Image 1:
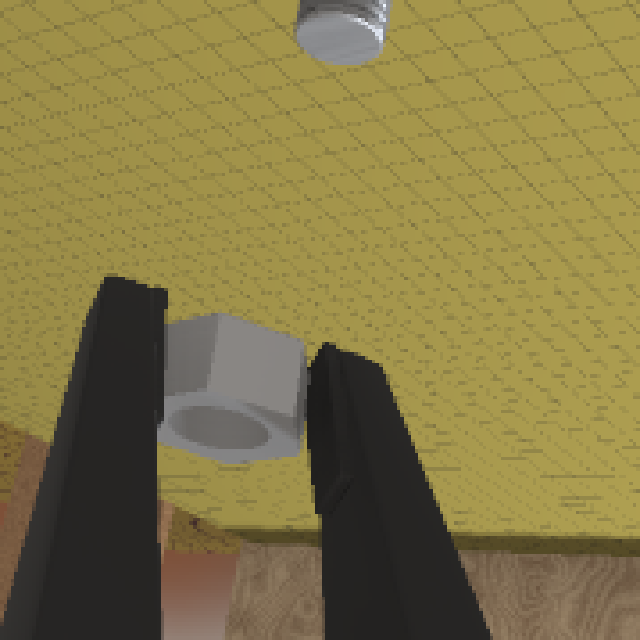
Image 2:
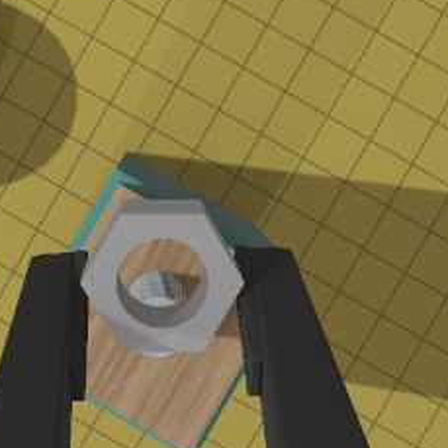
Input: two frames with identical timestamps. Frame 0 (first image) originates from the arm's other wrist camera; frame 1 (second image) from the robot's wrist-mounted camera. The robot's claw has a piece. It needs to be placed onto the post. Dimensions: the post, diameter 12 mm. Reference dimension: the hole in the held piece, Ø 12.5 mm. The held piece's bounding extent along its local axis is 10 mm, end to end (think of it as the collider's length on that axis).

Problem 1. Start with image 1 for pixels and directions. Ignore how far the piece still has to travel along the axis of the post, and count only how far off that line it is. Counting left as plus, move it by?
-5.7 mm

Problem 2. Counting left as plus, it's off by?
5.7 mm

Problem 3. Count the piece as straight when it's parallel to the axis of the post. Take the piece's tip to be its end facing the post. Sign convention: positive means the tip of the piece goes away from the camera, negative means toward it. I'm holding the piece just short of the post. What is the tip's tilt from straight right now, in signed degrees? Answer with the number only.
6.4

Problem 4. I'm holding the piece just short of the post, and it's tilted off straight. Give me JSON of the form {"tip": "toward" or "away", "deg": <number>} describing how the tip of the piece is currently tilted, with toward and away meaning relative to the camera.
{"tip": "away", "deg": 6.4}

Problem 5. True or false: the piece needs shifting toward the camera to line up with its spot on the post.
True

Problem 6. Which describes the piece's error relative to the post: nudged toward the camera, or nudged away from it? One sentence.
It's nudged away from the camera.

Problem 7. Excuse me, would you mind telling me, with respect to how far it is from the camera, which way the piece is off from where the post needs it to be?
Too far from the camera
